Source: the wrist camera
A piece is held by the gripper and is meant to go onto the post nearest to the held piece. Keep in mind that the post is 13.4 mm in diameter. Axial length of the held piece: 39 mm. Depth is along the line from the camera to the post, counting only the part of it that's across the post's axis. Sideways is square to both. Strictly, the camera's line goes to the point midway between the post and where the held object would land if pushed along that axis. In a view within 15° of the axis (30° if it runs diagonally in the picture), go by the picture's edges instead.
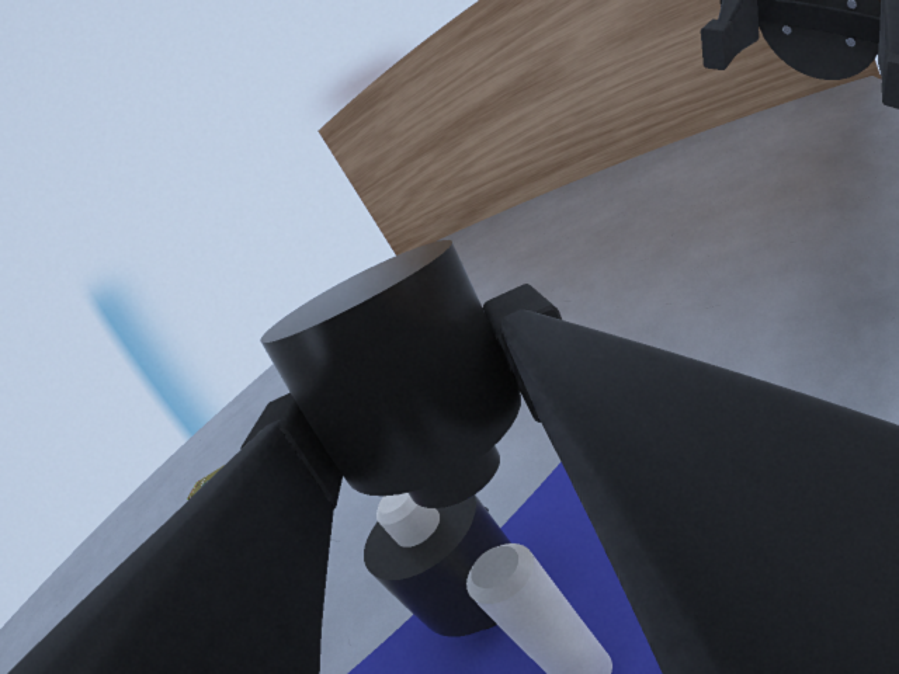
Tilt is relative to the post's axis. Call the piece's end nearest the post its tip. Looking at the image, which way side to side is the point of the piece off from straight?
Left

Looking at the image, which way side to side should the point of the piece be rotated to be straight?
Right

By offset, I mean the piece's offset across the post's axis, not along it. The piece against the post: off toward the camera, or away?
away

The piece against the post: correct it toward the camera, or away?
toward the camera

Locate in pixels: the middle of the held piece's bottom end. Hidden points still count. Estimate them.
(454, 475)

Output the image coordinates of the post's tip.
(494, 566)

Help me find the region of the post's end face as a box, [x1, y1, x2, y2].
[471, 545, 518, 588]

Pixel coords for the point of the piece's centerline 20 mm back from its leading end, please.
(405, 385)

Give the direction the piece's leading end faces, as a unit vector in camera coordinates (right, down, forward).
[0.42, 0.86, 0.30]

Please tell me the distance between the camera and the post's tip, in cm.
8.9 cm

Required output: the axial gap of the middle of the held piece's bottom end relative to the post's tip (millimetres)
13 mm

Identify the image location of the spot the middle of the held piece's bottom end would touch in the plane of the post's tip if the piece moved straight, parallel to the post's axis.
(487, 518)

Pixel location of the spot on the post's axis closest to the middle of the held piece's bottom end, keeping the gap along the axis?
(458, 522)
